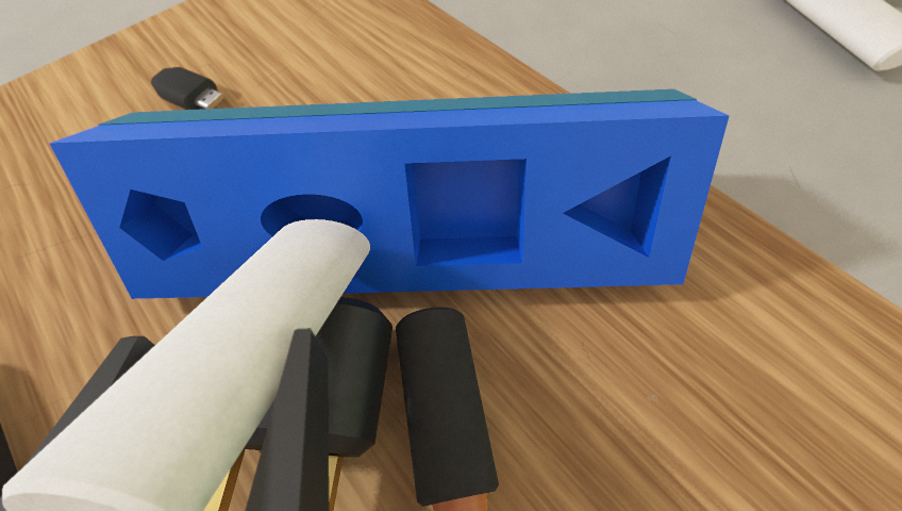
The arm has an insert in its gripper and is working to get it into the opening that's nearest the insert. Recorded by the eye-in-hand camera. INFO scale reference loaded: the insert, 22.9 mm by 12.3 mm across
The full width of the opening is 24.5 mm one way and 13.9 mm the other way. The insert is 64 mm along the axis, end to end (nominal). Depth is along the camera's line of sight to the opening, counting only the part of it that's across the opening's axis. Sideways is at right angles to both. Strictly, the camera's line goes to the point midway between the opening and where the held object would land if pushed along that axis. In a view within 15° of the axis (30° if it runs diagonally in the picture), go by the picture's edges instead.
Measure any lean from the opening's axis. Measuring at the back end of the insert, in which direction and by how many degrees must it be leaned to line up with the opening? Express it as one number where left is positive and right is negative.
-6°
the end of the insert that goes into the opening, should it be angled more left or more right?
left
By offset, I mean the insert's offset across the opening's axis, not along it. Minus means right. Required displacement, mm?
4.9 mm
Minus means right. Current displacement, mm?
-4.9 mm
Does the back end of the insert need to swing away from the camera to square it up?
No
